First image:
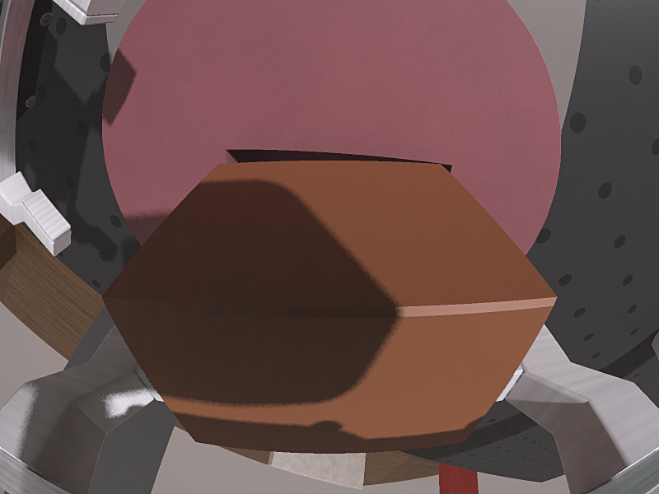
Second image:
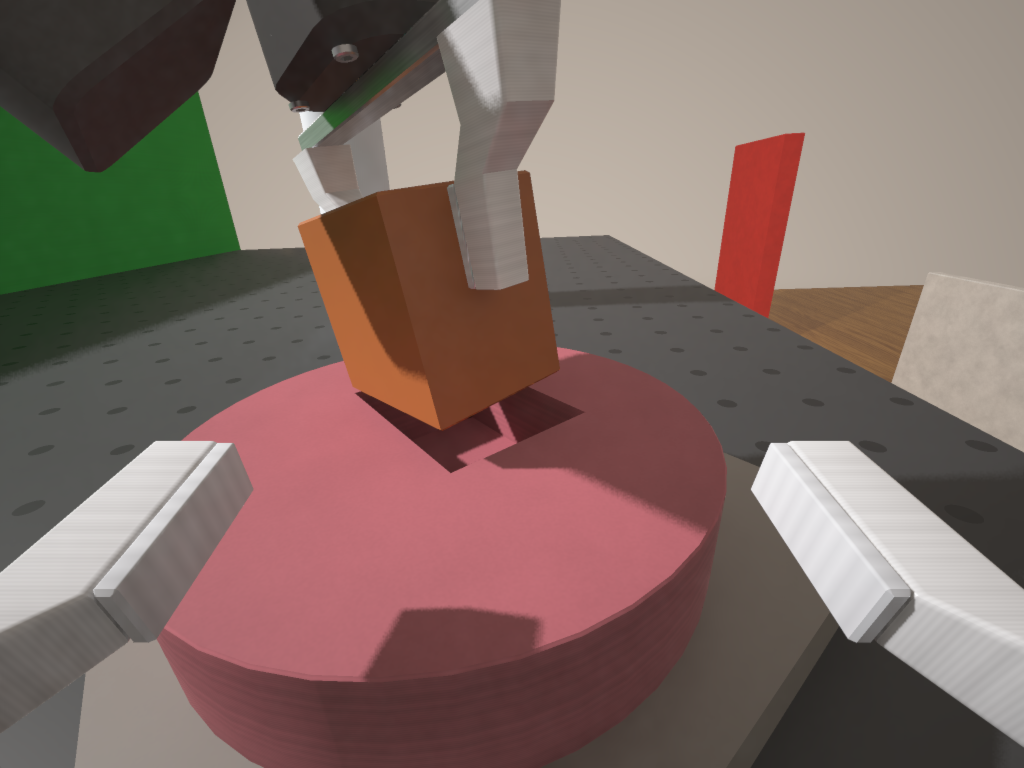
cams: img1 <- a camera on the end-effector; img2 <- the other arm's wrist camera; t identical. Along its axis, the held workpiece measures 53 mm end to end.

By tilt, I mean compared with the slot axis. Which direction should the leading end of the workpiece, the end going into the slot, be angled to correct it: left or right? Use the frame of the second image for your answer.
left
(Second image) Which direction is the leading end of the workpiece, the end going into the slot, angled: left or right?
right
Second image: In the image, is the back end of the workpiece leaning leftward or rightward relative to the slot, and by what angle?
Leftward, 8°
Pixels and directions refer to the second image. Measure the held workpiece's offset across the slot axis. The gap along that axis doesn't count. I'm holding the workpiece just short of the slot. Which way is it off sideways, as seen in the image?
Left.
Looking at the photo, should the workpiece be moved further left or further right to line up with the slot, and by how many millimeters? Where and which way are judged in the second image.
Further right, 3.4 mm
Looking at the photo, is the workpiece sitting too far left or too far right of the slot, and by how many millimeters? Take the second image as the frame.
Too far left, 3.4 mm
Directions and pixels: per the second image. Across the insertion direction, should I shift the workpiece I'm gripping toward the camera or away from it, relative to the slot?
I should shift it away from the camera.
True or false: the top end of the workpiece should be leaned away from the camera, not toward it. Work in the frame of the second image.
False
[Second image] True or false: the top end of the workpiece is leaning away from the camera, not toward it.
True
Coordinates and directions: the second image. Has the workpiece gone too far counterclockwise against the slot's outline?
Yes
